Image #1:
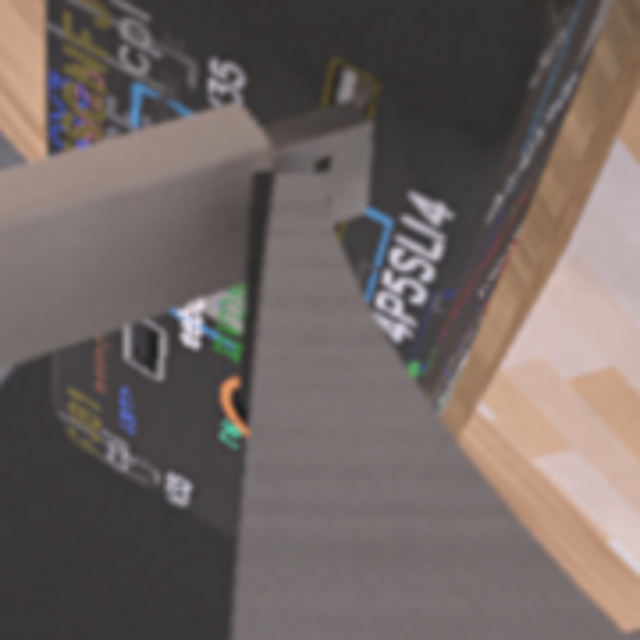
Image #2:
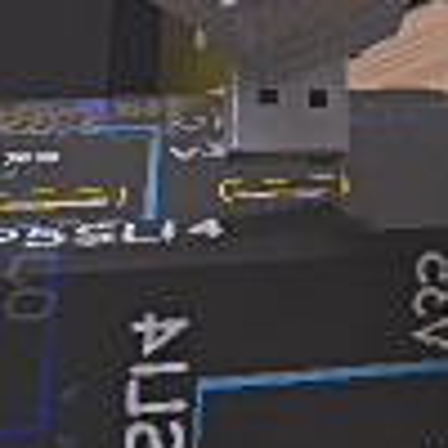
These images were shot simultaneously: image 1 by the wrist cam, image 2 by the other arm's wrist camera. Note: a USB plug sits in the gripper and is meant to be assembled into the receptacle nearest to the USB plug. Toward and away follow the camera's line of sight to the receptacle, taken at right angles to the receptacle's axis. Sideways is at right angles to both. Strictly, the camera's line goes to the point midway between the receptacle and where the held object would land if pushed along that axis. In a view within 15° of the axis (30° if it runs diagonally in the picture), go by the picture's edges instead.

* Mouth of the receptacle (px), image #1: (346, 111)
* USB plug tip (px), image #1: (360, 156)
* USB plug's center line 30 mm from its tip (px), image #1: (85, 245)
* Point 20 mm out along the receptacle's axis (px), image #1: (246, 237)
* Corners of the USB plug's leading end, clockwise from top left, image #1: (352, 97), (375, 121), (368, 213), (346, 188)
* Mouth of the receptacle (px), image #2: (283, 187)
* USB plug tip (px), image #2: (284, 158)
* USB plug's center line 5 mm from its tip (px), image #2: (286, 111)
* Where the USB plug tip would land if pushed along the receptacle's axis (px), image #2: (282, 199)
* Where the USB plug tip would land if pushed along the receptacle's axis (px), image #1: (379, 130)

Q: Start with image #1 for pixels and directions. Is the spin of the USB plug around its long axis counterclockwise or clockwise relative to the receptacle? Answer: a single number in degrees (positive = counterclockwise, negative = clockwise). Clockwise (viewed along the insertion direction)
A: 12.3

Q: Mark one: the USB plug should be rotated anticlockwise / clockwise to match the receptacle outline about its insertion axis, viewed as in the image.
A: clockwise

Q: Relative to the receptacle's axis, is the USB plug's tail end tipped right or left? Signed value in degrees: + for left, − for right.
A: 30.8

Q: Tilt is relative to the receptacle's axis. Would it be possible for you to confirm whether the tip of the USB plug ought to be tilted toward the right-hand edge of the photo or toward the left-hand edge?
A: It ought to be tilted toward the left-hand edge.
